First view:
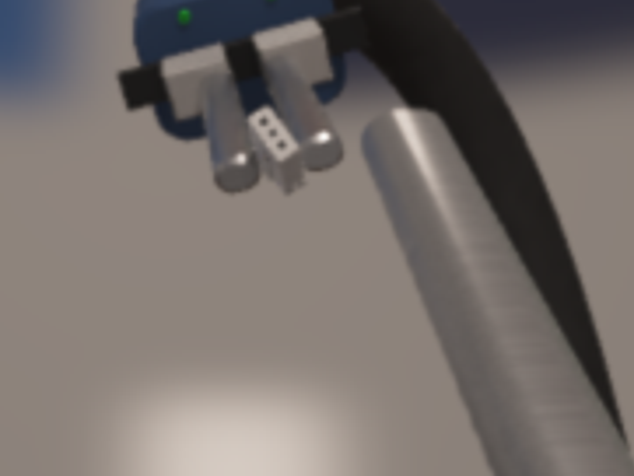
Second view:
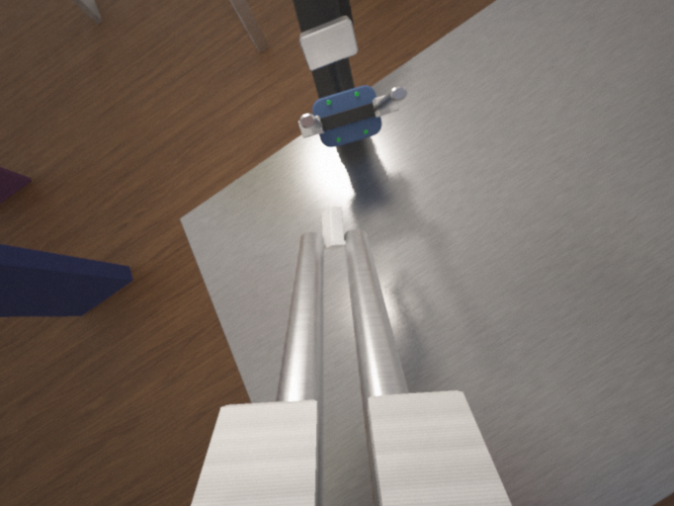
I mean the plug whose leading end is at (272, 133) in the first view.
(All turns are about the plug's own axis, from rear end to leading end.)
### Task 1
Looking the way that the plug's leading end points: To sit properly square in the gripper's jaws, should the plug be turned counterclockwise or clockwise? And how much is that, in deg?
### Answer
counterclockwise, 19 degrees

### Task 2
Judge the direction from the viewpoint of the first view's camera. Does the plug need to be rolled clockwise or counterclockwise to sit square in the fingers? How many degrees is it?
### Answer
clockwise, 19 degrees

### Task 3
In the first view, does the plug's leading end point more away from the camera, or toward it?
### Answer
toward

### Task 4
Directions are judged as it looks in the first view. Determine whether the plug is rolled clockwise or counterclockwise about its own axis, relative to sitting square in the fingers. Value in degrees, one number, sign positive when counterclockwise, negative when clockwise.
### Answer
19
